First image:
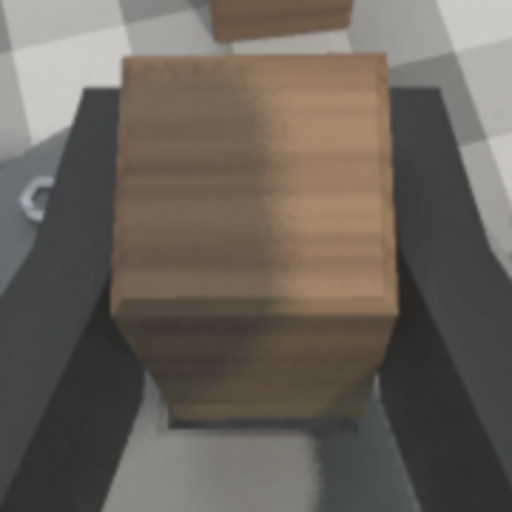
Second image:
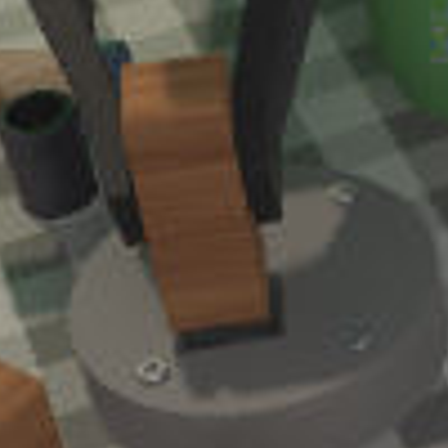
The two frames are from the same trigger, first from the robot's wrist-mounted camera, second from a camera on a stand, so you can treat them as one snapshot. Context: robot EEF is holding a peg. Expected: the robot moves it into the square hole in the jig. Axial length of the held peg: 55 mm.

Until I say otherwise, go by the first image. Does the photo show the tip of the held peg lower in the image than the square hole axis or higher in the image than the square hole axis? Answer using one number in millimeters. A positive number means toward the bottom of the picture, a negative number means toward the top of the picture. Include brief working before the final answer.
Tip at (270, 329), square hole at (258, 338)
Gap along the axis ≈ 3.6 mm
Pushed straight in, it lands at (270, 337)
Its miss has a component of 0.9 px toward the top of the picture
Scale that way ≈ 8.05 px/mm
Offset = 0.9 / 8.05 = 0.1 mm
=> -0.1
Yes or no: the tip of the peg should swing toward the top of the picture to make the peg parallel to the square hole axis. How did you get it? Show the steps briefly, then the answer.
Tip at (270, 329)
50 mm back along its center line: (255, 194)
If it were straight, that would be at (274, 170)
The difference has a component of 23.5 px toward the bottom of the picture
At about 11.64 px/mm, that's 23.5 / 11.64 = 2.0 mm
Its upper end leans asin(2.0 / 50) = 2° that way, so its tip points toward the top of the picture
=> No
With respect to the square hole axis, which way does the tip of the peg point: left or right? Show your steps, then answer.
Tip at (270, 329)
50 mm back along its center line: (255, 194)
If it were straight, that would be at (274, 170)
The difference has a component of 19.4 px left
At about 12.52 px/mm, that's 19.4 / 12.52 = 1.5 mm
Its upper end leans asin(1.5 / 50) = 2° that way, so its tip points right
=> Right
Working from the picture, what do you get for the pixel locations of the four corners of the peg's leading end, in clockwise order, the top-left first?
(192, 253), (348, 251), (352, 410), (188, 410)
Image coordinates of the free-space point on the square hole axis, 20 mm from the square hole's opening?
(257, 291)
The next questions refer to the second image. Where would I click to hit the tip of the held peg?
(219, 297)
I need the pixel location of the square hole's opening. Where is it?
(229, 308)
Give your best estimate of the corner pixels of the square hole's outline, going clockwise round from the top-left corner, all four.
(179, 284), (277, 268), (281, 333), (180, 350)
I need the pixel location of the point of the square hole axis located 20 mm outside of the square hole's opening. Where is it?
(210, 237)
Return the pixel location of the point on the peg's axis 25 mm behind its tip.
(198, 203)
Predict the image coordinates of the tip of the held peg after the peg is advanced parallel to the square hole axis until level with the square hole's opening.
(222, 310)
